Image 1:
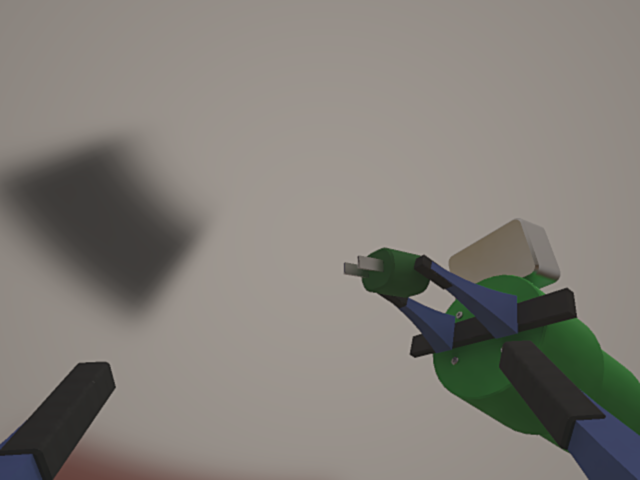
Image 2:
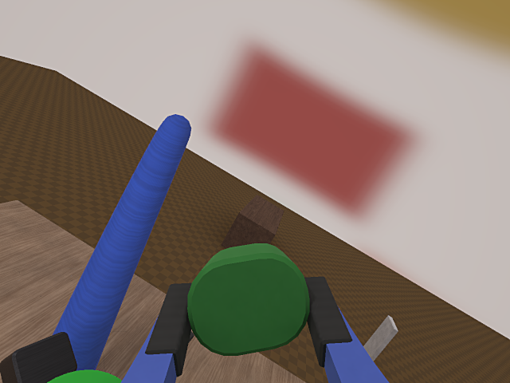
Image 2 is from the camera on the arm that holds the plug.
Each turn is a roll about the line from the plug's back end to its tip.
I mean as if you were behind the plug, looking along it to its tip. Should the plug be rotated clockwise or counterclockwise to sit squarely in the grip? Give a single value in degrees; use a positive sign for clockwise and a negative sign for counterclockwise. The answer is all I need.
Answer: 7

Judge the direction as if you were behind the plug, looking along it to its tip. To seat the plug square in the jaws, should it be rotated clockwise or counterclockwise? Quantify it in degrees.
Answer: Clockwise, 7°
